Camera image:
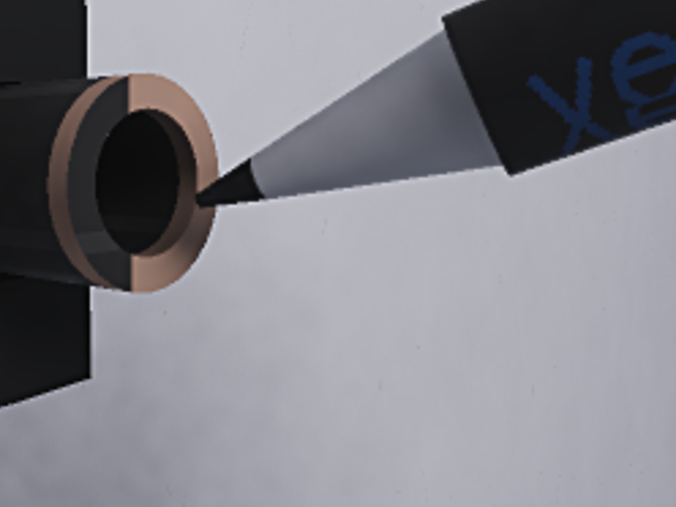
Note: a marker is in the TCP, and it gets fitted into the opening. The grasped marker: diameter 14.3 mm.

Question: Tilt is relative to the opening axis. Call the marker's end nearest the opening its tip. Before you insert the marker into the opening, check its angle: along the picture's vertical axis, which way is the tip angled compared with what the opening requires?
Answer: Down
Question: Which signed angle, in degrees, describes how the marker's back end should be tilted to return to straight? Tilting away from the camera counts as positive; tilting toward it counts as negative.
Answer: -18°
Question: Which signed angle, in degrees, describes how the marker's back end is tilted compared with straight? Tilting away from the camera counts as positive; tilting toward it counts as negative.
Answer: +18°
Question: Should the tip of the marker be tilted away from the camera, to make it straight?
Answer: Yes
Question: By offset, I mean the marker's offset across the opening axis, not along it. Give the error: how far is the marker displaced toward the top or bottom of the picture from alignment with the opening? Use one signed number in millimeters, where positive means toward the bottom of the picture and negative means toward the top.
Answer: +2 mm
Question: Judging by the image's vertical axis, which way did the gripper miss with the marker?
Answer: Down
